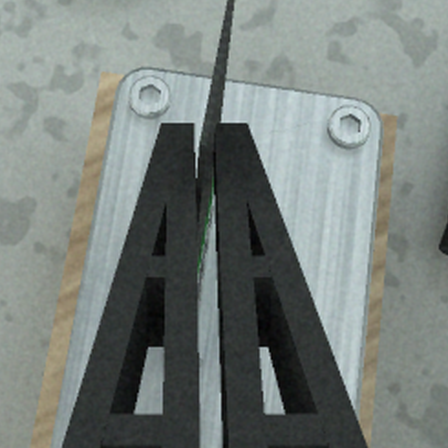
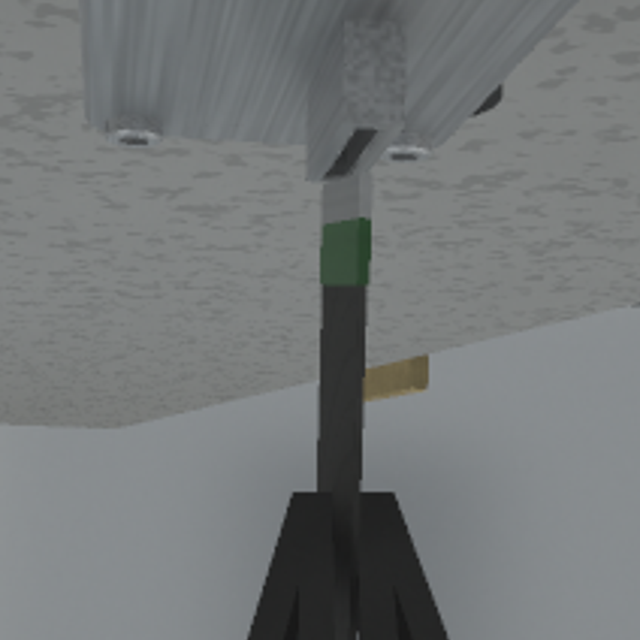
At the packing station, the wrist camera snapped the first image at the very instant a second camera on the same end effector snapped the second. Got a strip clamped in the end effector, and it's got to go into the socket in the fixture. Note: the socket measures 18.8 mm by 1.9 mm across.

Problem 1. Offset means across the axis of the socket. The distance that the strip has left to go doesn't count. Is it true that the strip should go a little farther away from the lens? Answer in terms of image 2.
No
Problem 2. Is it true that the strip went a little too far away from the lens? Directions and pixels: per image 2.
Yes
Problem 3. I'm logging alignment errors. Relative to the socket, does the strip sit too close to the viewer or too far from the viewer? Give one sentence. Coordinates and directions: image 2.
It sits too far from the viewer.
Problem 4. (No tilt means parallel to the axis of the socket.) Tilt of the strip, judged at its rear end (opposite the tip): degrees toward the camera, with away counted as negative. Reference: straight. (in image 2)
-9°
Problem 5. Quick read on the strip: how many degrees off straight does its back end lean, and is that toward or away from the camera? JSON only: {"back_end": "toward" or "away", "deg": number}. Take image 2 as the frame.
{"back_end": "away", "deg": 9}
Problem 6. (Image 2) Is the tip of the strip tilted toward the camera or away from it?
toward
